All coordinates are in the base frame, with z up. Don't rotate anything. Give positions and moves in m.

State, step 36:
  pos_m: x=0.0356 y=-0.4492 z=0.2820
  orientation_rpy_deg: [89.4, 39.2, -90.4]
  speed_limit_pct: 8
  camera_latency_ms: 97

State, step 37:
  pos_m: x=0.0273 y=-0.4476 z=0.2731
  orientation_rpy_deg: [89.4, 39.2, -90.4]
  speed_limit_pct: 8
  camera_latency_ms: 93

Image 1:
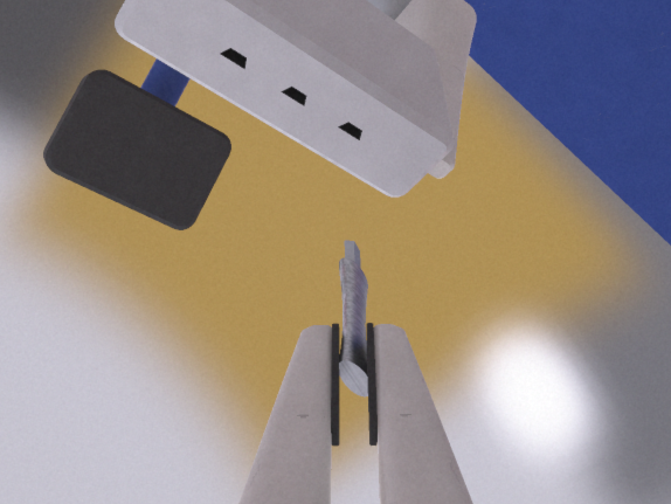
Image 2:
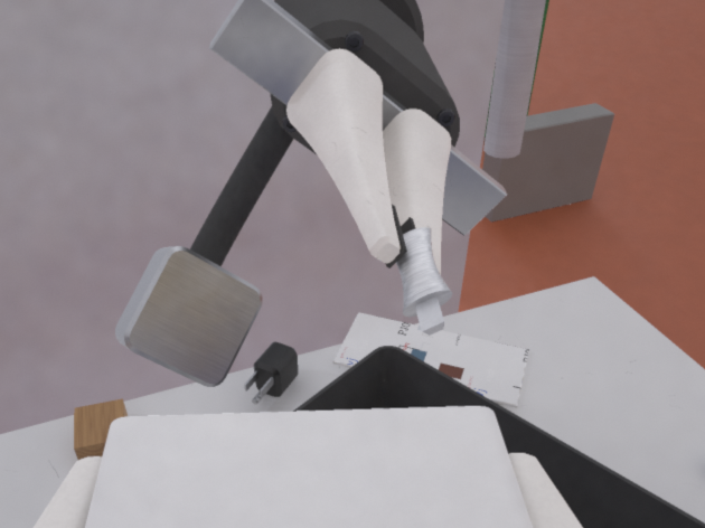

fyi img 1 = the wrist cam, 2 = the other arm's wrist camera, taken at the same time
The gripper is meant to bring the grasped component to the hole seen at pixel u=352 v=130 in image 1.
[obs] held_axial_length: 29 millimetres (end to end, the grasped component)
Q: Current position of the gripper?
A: x=0.0273 y=-0.4476 z=0.2731
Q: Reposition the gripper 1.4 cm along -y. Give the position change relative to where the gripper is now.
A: x=0.0000 y=-0.0140 z=0.0000
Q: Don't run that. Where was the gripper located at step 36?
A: x=0.0356 y=-0.4492 z=0.2820
